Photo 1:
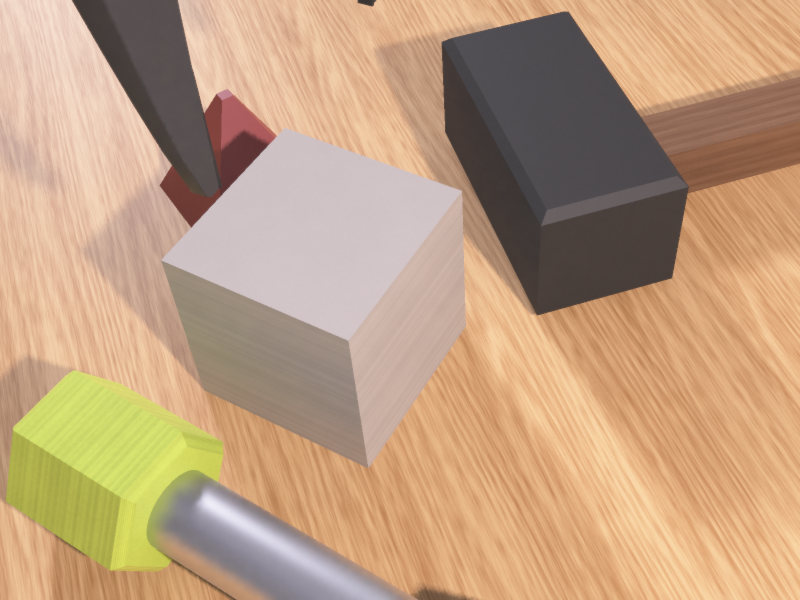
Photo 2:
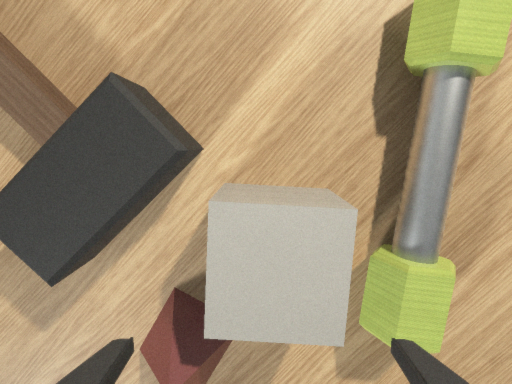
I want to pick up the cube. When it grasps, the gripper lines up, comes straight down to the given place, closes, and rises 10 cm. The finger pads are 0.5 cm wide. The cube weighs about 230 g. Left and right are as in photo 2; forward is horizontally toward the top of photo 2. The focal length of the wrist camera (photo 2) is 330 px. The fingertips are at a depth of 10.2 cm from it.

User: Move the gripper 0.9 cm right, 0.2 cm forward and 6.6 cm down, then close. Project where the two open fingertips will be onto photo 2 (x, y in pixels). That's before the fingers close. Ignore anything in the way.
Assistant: (201, 262) and (358, 262)

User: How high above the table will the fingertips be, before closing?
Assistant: 4.1 cm

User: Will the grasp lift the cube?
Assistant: Yes

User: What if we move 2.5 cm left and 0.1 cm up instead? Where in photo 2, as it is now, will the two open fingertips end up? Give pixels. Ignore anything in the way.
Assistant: (50, 346) and (308, 347)

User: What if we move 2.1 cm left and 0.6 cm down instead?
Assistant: (76, 333) and (318, 333)

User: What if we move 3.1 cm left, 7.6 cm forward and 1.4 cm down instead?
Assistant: (40, 98) and (288, 96)

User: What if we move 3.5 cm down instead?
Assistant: (166, 292) and (357, 292)
